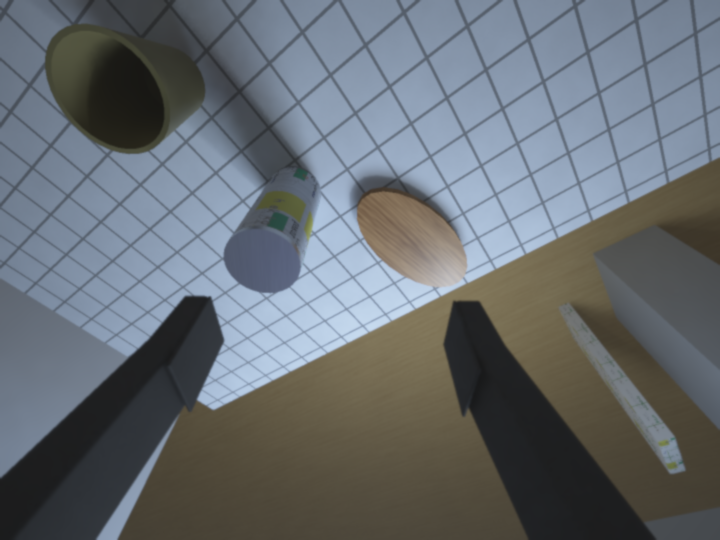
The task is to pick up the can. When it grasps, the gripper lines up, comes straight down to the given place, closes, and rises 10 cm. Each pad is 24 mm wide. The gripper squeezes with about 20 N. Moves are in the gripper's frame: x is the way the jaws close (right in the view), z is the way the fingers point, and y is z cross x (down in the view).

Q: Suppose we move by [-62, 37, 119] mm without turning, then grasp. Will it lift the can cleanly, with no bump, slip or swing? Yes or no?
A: Yes

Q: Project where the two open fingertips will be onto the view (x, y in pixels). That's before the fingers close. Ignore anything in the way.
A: [203, 245] and [323, 248]

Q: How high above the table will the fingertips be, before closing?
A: 111 mm
